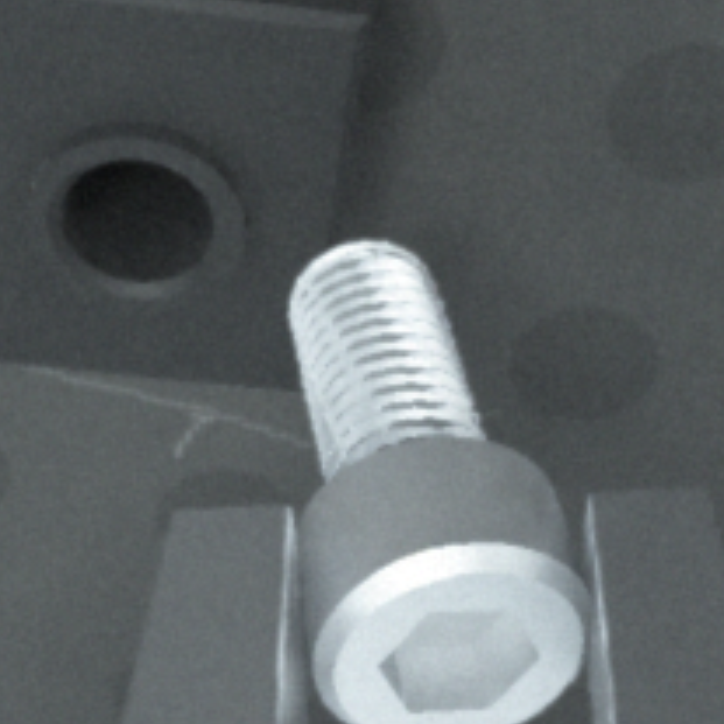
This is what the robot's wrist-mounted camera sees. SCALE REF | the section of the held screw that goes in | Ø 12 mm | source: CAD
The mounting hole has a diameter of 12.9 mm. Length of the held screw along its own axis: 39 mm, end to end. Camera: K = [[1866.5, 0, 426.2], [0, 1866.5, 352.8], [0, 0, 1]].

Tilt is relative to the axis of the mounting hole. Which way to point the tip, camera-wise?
Toward the camera.
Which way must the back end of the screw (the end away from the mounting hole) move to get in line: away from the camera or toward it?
Away from the camera
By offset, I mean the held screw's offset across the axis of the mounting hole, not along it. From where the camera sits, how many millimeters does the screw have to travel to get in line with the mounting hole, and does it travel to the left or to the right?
18.7 mm, to the left
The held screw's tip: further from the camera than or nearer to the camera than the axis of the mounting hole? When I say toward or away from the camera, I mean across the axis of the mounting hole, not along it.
Nearer
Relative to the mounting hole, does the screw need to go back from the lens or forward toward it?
Back from the lens, 3.2 mm.
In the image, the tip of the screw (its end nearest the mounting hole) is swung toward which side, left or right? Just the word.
left
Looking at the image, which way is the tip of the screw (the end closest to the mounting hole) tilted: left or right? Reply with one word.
left
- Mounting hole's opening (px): (136, 229)
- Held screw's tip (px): (361, 297)
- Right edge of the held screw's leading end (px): (431, 297)
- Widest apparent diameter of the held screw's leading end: 145 px
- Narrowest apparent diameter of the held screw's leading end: 113 px
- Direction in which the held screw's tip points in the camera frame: [-0.19, -0.62, 0.76]
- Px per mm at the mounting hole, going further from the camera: 9.6
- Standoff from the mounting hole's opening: 9.9 mm
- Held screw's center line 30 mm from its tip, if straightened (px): (354, 576)
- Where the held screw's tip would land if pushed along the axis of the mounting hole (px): (363, 223)
